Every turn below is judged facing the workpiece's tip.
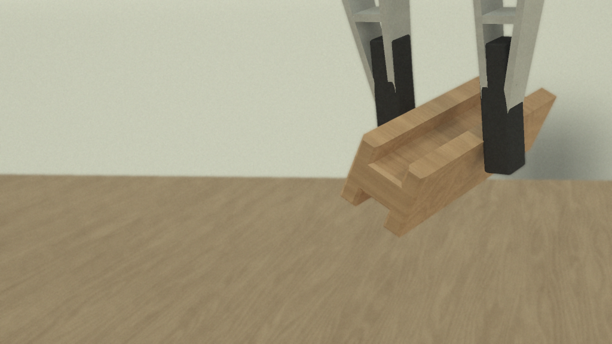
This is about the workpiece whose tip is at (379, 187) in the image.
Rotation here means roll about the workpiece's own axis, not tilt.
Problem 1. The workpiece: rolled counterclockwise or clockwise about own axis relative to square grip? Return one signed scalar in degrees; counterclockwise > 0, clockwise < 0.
-28
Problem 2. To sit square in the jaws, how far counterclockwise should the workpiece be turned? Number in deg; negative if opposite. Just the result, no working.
28
